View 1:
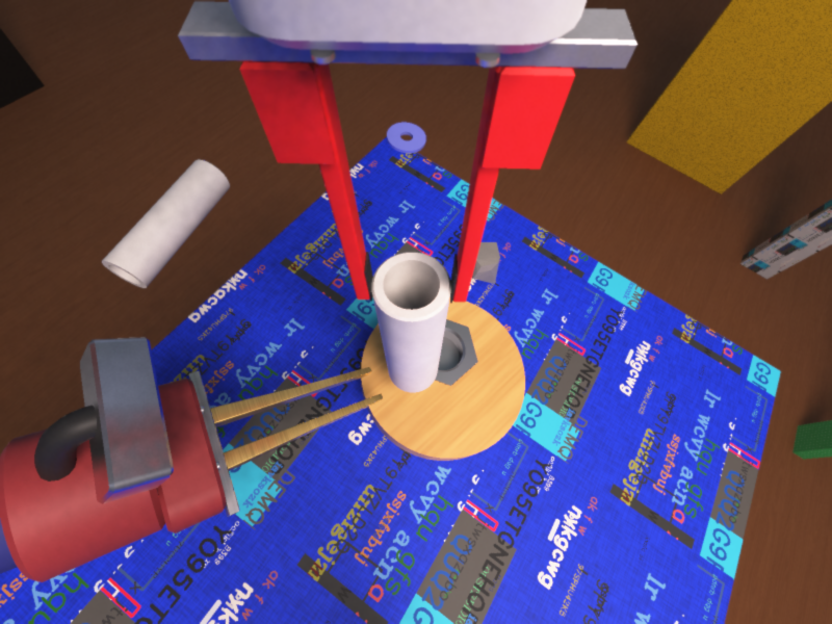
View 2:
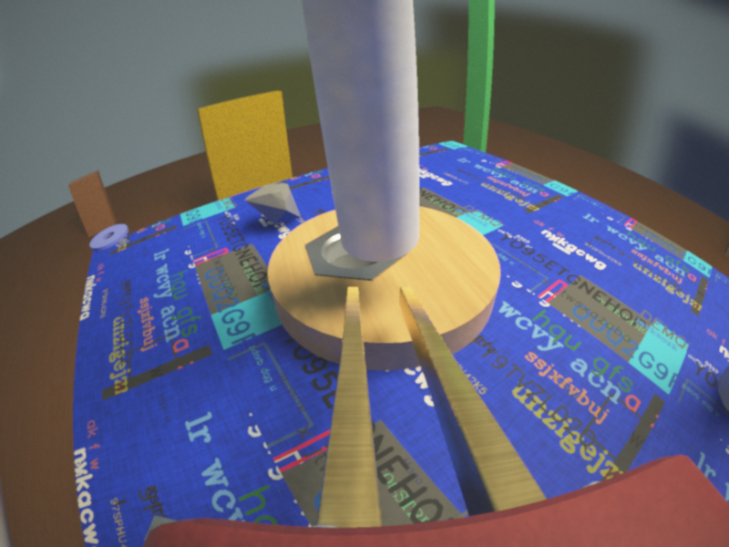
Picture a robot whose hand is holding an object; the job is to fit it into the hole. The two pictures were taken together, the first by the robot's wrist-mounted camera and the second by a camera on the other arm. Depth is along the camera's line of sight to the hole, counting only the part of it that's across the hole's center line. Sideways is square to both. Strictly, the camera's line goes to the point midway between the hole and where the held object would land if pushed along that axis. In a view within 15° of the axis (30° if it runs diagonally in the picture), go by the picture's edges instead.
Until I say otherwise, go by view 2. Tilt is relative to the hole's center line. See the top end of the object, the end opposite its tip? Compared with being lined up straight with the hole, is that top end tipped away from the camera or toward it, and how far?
Toward the camera, 6 degrees.
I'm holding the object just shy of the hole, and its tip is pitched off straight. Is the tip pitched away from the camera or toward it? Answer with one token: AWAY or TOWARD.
AWAY
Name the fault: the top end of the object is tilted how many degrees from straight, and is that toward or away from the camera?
6 degrees toward the camera
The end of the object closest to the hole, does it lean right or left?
It leans right.
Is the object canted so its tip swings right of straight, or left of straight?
Right
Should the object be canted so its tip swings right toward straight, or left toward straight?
Left
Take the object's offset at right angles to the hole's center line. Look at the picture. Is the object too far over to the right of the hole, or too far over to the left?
right
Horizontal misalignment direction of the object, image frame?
right
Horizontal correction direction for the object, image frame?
left
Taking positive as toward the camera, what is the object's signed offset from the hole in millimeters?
+39 mm
